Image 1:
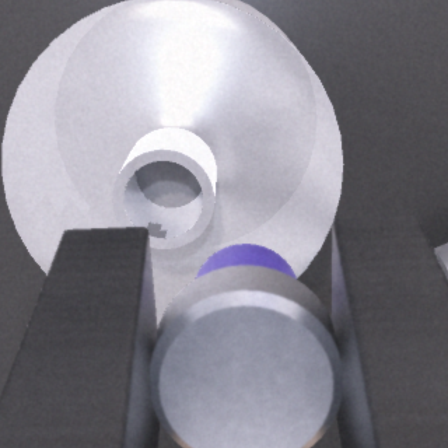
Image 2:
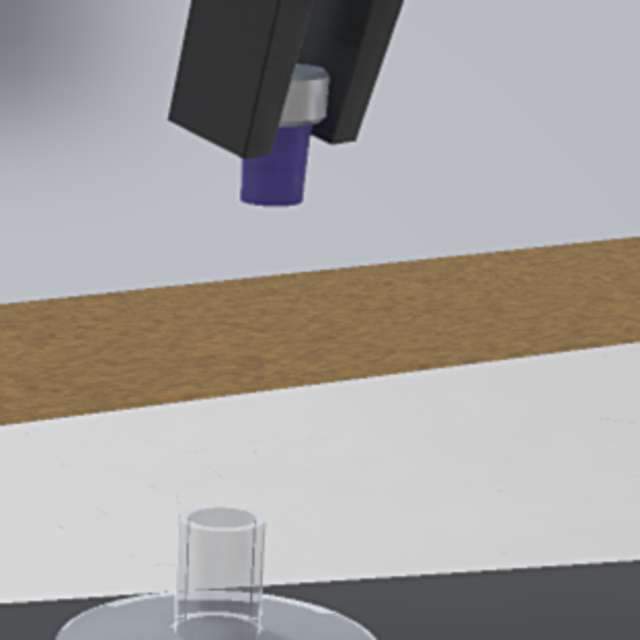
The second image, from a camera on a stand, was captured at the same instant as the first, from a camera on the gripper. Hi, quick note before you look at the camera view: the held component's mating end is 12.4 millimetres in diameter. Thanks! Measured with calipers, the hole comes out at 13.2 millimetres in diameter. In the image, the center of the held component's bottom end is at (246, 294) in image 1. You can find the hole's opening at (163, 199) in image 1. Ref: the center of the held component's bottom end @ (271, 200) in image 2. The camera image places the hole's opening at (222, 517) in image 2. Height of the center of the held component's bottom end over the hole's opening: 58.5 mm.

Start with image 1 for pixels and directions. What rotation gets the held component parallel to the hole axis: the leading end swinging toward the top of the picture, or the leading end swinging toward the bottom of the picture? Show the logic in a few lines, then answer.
Leading end at (246, 294)
20 mm back along its center line: (246, 370)
If it were straight, that would be at (249, 361)
The difference has a component of 9.3 px toward the bottom of the picture
At about 10.27 px/mm, that's 9.3 / 10.27 = 0.9 mm
Its tail end leans asin(0.9 / 20) = 3° that way, so its leading end points toward the top of the picture
So: down
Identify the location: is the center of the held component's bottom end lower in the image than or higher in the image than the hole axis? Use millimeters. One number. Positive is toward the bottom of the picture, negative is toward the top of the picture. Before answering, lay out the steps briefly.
Leading end at (246, 294), hole at (163, 199)
Gap along the axis ≈ 58.5 mm
Pushed straight in, it lands at (240, 185)
Its miss has a component of 14.8 px toward the top of the picture
Scale that way ≈ 5.91 px/mm
Offset = 14.8 / 5.91 = 2.5 mm
So: -2.5
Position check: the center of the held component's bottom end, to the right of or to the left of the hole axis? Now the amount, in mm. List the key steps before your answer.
Leading end at (246, 294), hole at (163, 199)
Gap along the axis ≈ 58.5 mm
Pushed straight in, it lands at (240, 185)
Its miss has a component of 77.3 px to the right
Scale that way ≈ 6.04 px/mm
Offset = 77.3 / 6.04 = 12.8 mm
So: 12.8 mm right
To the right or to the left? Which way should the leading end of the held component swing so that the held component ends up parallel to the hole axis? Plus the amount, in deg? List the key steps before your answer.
Leading end at (246, 294)
20 mm back along its center line: (246, 370)
If it were straight, that would be at (249, 361)
The difference has a component of 3.2 px to the left
At about 10.94 px/mm, that's 3.2 / 10.94 = 0.3 mm
Its tail end leans asin(0.3 / 20) = 1° that way, so its leading end points to the right
So: 1° left
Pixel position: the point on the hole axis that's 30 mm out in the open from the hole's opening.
(149, 247)
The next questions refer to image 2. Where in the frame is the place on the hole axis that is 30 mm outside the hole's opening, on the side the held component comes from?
(228, 365)
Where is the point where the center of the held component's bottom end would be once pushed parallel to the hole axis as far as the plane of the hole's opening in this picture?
(256, 501)
